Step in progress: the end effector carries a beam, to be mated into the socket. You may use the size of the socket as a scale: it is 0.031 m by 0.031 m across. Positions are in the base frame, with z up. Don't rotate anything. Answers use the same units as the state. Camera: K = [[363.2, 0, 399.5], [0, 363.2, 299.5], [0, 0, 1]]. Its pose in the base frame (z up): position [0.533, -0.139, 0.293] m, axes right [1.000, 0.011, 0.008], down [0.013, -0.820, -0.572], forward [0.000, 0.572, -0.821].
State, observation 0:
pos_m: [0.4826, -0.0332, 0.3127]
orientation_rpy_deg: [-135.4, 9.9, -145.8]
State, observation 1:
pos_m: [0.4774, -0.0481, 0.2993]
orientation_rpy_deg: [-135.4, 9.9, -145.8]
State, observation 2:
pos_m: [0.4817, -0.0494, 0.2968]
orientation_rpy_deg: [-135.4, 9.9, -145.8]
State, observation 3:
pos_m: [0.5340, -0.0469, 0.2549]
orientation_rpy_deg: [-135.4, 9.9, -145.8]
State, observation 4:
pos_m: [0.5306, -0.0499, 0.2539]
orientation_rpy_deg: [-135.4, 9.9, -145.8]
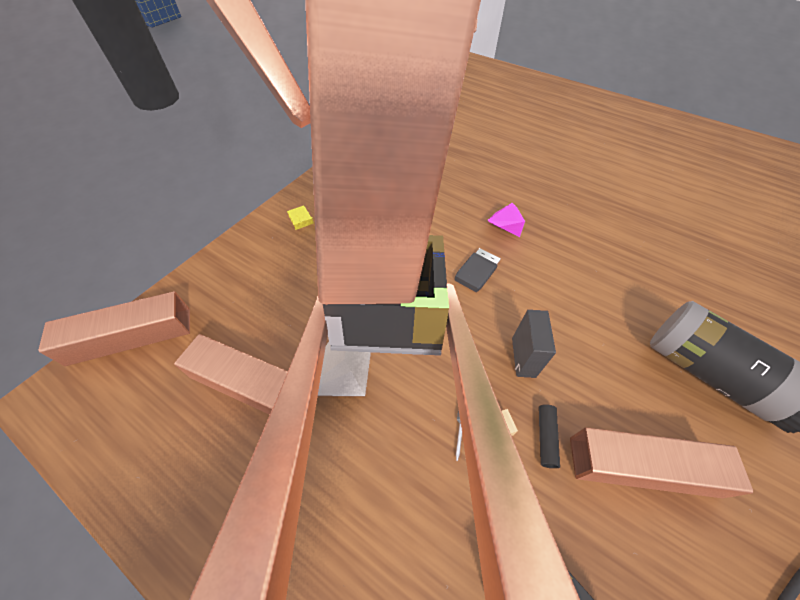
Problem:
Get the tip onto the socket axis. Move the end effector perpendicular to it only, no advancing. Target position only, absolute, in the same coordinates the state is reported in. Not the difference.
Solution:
[0.5386, -0.0441, 0.2527]
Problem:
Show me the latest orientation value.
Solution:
[-135.4, 9.9, -145.8]
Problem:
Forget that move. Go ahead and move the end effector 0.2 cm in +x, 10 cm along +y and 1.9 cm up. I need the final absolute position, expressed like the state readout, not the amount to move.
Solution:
[0.5326, 0.0501, 0.2729]
